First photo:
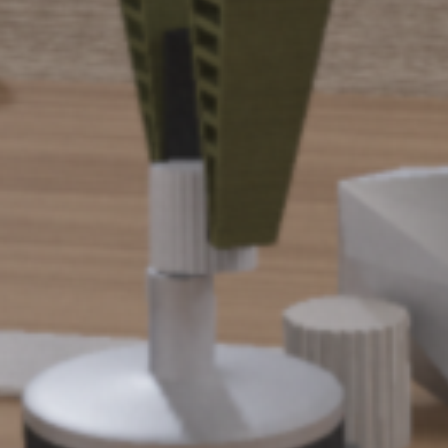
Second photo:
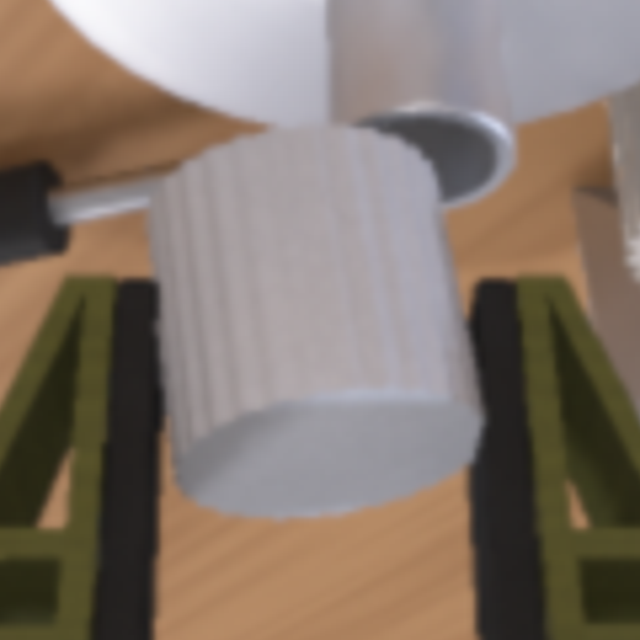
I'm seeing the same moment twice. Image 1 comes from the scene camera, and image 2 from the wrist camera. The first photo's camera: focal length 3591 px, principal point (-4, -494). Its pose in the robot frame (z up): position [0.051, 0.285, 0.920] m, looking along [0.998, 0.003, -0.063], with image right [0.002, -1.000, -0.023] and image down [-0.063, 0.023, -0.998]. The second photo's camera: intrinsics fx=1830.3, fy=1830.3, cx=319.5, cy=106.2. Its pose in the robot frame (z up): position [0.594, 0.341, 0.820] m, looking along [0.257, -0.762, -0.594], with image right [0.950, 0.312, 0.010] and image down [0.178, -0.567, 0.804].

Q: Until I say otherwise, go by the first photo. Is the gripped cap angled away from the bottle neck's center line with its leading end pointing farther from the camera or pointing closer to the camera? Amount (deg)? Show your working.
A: If it were straight, the gripped cap would be seen about 74° from end-on
It's seen about 83° from end-on
Its rear end leans 83 - 74 = 9° farther from the camera, so its leading end points closer to the camera
So: Closer, 9°
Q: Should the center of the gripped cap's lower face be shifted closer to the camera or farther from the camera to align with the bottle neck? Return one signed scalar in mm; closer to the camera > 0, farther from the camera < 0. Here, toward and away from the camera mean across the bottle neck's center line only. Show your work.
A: The first photo: leading end at (203, 266), bottle neck at (180, 268)
The second photo: leading end at (292, 204), bottle neck at (422, 163)
Let g be the gap along the axis, d the offset away from the first photo's camera, and s the offset to the right in the first photo
s ≈ 3.8 mm
In the first photo it looks 0.2 mm out along the axis: 0.96 g + 0.27 d = 0.2
In the second photo it looks -7.7 mm across the axis (right is positive): 0.91 d - 0.43 s = -7.7
Solving: g = 2.1 mm, d = -6.7 mm
So: -6.7
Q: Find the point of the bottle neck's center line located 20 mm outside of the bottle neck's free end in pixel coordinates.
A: (177, 146)
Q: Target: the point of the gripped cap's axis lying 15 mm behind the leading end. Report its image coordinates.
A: (202, 172)
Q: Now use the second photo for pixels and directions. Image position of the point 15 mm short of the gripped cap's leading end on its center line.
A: (329, 442)
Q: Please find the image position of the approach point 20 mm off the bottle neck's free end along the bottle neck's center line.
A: (438, 478)
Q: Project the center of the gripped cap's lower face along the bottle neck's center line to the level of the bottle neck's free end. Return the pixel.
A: (292, 175)
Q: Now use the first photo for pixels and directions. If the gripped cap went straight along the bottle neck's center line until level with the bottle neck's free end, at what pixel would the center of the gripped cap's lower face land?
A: (204, 279)
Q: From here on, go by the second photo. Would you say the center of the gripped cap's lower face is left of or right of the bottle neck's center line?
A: Left
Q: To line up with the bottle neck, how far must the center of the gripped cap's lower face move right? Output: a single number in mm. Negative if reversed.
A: 7.7
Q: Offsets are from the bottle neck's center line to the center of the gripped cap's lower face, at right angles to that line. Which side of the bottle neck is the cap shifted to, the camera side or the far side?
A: The far side, 0.9 mm.
